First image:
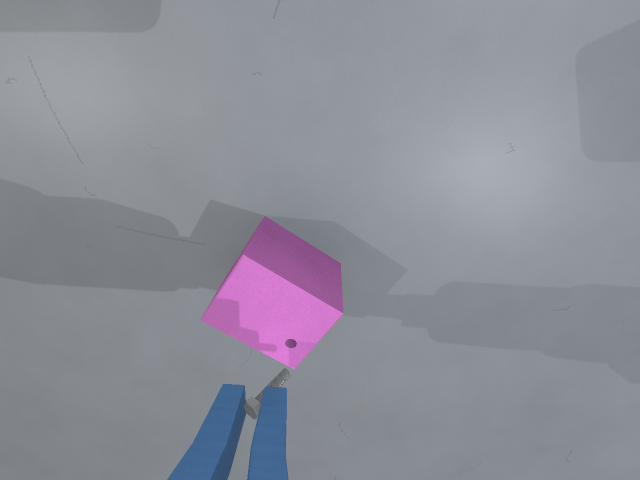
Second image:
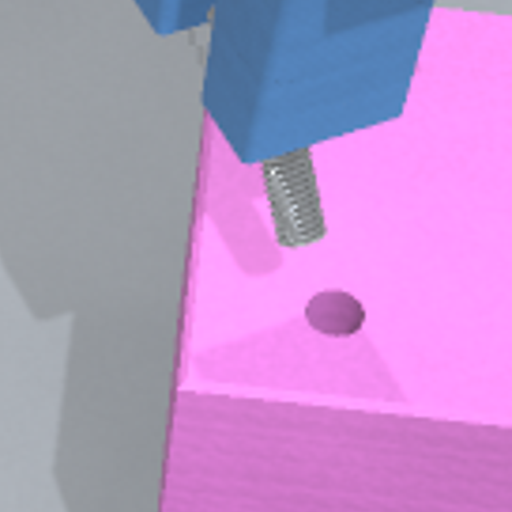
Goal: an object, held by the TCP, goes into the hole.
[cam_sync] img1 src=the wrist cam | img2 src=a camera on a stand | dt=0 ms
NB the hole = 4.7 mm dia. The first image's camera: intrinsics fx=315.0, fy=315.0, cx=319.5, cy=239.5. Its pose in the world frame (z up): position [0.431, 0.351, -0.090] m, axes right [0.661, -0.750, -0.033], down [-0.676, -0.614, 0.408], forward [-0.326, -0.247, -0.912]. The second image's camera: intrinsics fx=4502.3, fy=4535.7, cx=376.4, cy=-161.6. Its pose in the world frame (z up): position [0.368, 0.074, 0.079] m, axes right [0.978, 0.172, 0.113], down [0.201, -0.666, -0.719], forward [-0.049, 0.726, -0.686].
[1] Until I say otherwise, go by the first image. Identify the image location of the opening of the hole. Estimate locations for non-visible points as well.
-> (290, 343)

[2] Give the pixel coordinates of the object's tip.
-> (287, 372)

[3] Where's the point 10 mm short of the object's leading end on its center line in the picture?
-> (269, 391)

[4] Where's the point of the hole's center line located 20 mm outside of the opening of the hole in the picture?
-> (284, 385)

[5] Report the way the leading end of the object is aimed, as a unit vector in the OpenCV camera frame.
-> [0.56, -0.35, 0.75]

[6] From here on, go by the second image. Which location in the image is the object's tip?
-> (302, 237)

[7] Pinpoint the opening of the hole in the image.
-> (335, 313)

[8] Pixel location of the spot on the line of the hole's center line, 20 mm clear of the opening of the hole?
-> (363, 138)

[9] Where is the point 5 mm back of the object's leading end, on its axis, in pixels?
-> (289, 176)

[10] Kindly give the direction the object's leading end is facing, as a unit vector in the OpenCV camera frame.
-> [0.19, 0.94, 0.28]

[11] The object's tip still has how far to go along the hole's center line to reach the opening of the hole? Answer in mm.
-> 10.6 mm

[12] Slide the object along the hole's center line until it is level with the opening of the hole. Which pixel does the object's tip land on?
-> (288, 329)

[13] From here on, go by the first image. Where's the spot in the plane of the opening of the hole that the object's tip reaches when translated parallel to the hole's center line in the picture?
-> (290, 351)

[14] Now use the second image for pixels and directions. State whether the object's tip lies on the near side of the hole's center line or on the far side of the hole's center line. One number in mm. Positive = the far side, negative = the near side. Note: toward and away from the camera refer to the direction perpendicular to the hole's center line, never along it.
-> -2.3

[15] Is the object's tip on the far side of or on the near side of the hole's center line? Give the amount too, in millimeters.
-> 2.3 mm to the near side

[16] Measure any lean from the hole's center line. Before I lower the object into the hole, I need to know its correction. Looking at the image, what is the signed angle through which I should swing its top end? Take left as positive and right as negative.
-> -20°

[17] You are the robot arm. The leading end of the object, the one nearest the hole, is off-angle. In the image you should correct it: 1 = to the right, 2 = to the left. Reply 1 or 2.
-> 2

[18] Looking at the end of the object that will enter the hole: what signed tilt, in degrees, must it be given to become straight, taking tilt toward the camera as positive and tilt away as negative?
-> -26°

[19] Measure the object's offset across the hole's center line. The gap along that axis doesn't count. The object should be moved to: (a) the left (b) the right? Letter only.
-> b

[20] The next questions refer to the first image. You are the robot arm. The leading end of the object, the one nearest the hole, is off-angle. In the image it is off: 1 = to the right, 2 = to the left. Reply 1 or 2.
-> 1
